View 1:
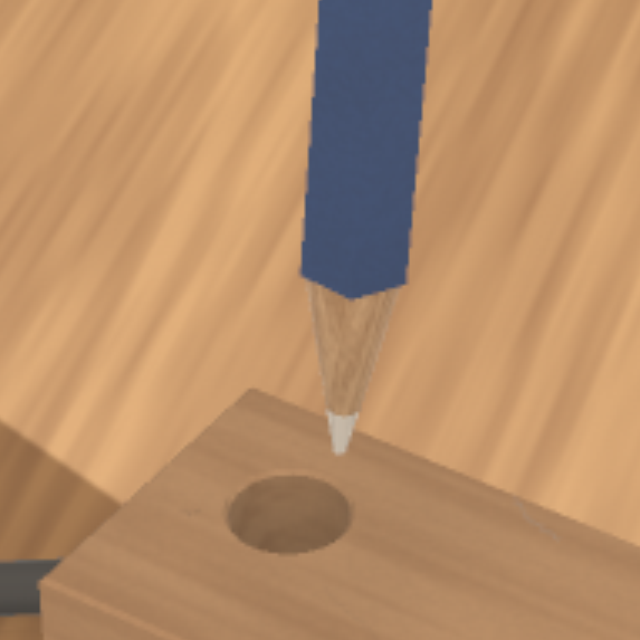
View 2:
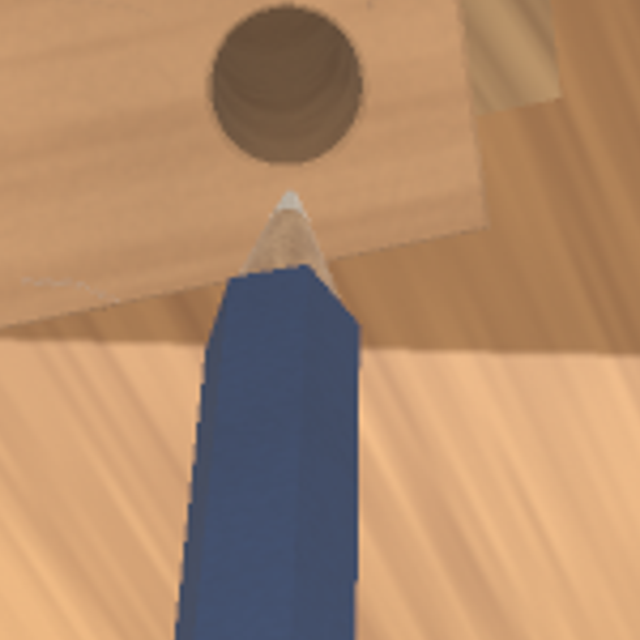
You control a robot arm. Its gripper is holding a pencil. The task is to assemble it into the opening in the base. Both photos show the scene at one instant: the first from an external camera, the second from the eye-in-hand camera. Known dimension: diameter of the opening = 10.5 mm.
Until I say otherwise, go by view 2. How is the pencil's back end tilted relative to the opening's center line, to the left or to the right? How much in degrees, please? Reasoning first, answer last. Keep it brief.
Leading end at [290, 197]
50 mm back along its center line: [268, 573]
If it were straight, that would be at [355, 568]
The difference has a component of 86.8 px to the left
At about 18.11 px/mm, that's 86.8 / 18.11 = 4.8 mm
Its back end leans asin(4.8 / 50) = 6° that way, so its leading end points to the right
Answer: Left, 6 degrees

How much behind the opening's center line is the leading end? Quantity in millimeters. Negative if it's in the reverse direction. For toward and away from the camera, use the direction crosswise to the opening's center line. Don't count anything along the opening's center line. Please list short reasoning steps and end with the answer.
View 2: leading end at [290, 197], opening at [287, 90]
View 1: leading end at [339, 450], opening at [289, 510]
Let g be the gap along the axis, d the offset away from view 2's camera, and s the offset to the right in view 2
s ≈ -1.1 mm
In view 2 it looks 6.7 mm out along the axis: 0.35 g + 0.94 d + 0.01 s = 6.7
In view 1 it looks 5.0 mm out along the axis: 0.76 g + 0.52 d + 0.38 s = 5.0
Solving: g = 3.0 mm, d = 6.0 mm
Answer: 6.0

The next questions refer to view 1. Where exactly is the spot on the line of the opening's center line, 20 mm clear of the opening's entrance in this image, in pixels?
[284, 323]

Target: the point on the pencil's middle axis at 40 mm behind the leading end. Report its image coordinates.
[369, 80]

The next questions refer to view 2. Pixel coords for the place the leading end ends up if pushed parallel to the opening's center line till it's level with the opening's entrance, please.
[287, 180]

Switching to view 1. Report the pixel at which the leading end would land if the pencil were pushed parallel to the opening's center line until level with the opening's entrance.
[340, 477]
